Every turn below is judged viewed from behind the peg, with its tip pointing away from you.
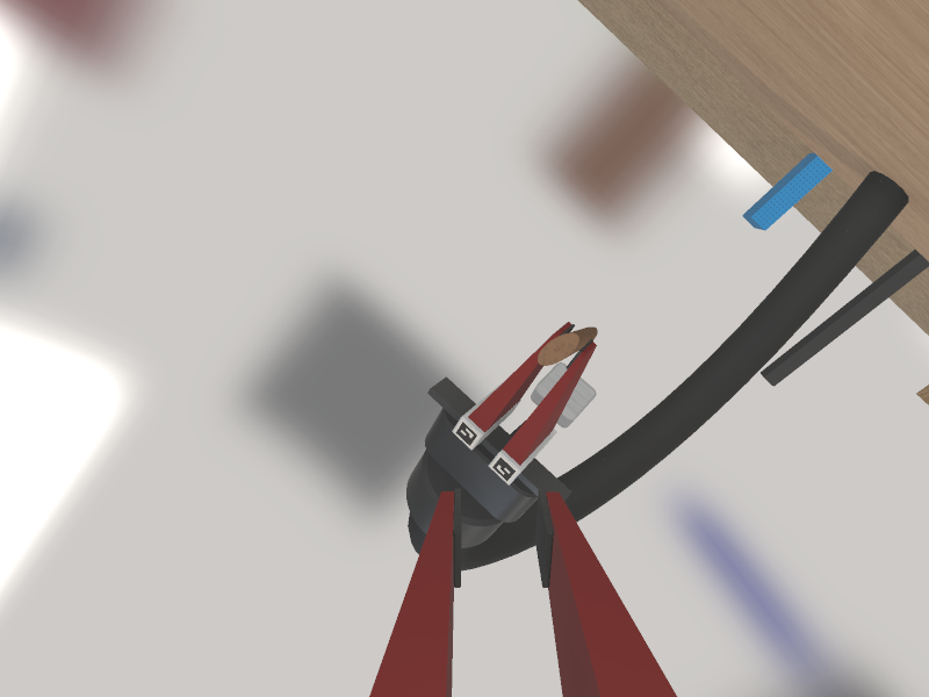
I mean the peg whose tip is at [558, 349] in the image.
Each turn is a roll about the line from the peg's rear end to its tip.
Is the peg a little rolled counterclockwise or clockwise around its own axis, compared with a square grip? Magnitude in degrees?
Counterclockwise, 15°

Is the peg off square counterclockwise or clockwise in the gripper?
Counterclockwise
